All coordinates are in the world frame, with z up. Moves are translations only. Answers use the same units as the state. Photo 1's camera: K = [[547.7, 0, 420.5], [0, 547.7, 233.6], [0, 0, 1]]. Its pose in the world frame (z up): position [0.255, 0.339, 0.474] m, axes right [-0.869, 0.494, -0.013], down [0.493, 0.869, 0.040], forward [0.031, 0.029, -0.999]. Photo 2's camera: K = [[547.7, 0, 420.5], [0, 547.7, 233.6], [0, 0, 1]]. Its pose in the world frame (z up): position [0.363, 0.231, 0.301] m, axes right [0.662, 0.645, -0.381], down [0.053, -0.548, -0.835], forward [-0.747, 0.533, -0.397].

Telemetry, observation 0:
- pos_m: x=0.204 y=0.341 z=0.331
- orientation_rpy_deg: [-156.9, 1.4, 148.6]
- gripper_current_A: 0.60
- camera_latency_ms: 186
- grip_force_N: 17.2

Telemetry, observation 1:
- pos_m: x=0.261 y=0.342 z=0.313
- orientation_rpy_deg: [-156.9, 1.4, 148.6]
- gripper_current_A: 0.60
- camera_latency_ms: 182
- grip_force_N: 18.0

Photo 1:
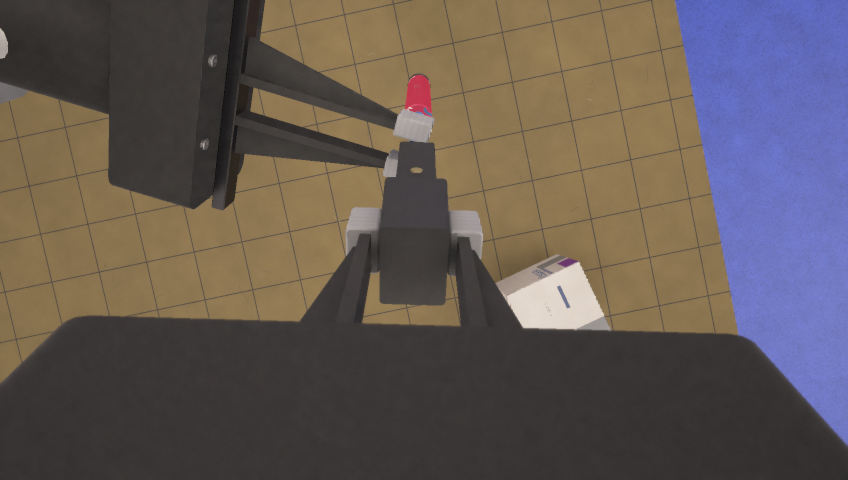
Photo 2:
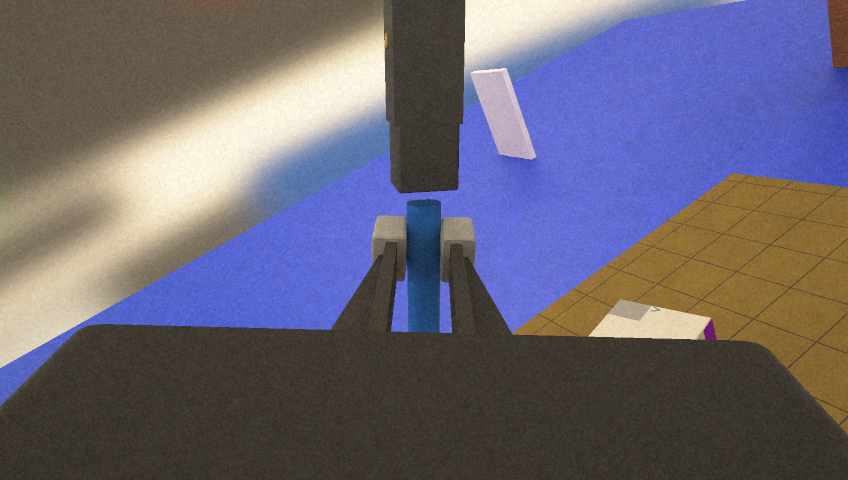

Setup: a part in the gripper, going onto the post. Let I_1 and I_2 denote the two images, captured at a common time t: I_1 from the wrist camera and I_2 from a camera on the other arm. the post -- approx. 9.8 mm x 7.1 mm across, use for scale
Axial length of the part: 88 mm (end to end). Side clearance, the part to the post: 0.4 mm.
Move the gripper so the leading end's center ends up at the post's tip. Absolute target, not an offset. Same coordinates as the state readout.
x=0.260 y=0.340 z=0.309

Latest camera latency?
182 ms
